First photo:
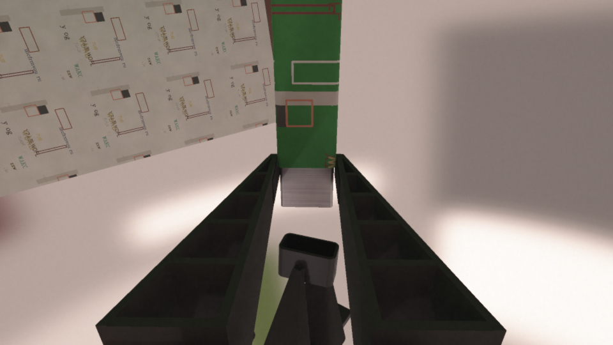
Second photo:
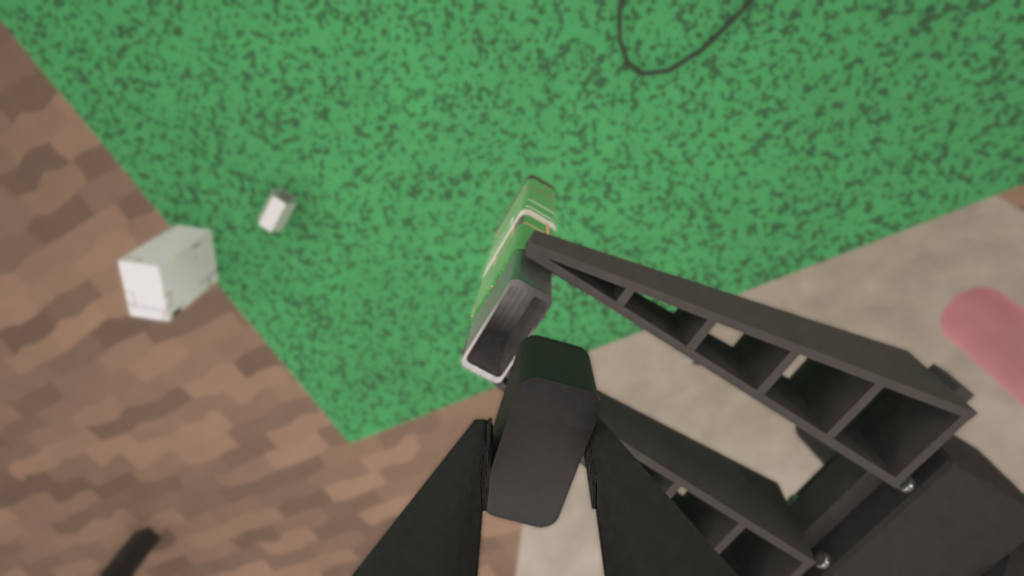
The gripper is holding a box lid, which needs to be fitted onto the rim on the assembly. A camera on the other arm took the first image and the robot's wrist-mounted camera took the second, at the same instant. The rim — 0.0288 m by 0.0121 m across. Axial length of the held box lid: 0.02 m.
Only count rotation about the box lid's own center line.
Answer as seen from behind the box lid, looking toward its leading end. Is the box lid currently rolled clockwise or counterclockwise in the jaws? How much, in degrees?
18 degrees clockwise
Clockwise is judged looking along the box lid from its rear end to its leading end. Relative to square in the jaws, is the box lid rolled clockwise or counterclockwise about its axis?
clockwise
